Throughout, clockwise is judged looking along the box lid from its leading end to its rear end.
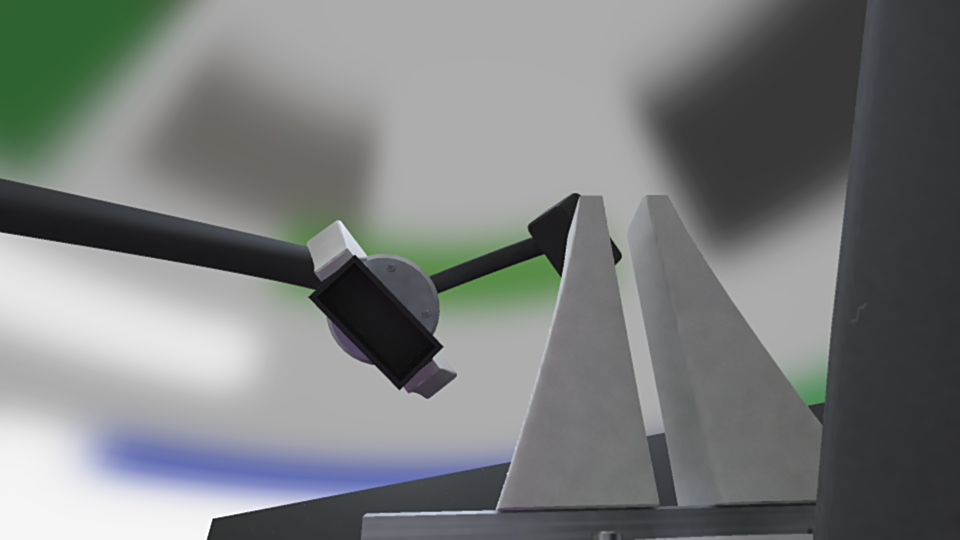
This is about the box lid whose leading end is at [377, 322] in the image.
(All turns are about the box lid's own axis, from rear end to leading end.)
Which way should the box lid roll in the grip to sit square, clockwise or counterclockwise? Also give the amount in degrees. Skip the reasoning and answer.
6.4° clockwise
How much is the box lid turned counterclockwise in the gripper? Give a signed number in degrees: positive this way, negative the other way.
6.4
